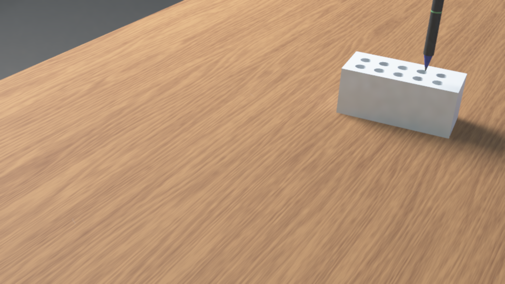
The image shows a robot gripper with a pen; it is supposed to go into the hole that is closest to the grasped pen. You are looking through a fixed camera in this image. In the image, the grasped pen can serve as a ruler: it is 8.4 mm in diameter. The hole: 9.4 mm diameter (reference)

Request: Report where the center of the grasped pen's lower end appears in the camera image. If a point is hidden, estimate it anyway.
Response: x=425, y=70
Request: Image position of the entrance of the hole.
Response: x=418, y=78
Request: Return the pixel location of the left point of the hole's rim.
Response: x=412, y=77
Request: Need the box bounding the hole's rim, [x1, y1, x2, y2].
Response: [412, 76, 423, 81]
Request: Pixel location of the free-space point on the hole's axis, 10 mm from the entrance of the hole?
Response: x=420, y=67
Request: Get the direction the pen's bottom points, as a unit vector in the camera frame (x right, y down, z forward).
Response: [-0.05, 0.87, 0.49]
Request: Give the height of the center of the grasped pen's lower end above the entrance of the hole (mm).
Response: 8 mm
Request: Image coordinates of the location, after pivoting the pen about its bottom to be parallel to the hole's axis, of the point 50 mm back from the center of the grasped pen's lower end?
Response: x=436, y=10
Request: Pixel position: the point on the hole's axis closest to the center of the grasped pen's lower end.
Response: x=419, y=69
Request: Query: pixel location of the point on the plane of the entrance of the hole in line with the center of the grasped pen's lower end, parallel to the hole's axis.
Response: x=423, y=80
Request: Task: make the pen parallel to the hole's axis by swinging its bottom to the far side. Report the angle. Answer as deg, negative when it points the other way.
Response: 0.0
